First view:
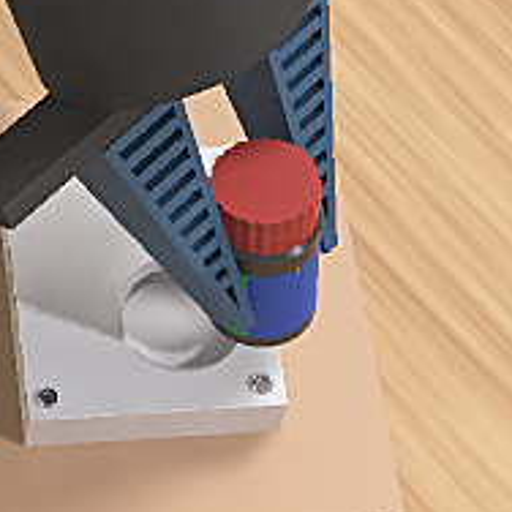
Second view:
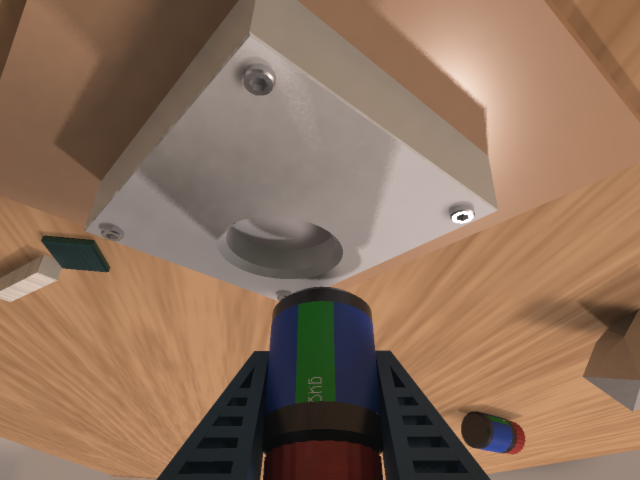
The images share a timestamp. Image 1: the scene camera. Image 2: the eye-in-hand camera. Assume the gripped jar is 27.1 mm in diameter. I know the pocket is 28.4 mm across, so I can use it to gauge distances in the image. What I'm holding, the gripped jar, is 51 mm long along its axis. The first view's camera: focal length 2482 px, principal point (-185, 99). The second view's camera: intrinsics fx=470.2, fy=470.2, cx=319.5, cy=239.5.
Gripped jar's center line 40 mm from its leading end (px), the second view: (322, 466)
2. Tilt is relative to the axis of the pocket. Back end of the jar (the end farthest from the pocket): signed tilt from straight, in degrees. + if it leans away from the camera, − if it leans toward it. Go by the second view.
-10°
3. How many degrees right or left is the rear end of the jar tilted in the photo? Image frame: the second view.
2° right.
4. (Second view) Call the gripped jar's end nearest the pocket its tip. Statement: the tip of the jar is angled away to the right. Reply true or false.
false
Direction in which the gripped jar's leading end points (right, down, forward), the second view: [0.00, -0.75, 0.66]
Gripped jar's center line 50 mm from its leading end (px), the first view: (264, 181)
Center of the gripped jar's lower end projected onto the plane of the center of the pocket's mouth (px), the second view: (323, 279)
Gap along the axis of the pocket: 10 mm
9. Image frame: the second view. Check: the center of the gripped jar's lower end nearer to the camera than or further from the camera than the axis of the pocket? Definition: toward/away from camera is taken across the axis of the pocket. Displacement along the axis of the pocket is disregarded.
Further
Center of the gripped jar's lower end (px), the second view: (322, 311)
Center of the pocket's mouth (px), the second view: (280, 251)
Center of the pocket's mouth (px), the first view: (179, 313)
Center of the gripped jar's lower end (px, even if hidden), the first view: (260, 307)
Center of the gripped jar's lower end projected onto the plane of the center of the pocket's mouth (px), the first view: (255, 324)
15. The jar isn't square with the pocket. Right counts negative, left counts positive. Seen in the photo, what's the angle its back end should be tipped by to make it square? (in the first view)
-8°
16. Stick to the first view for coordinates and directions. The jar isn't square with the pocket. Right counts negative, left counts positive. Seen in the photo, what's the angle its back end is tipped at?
8°
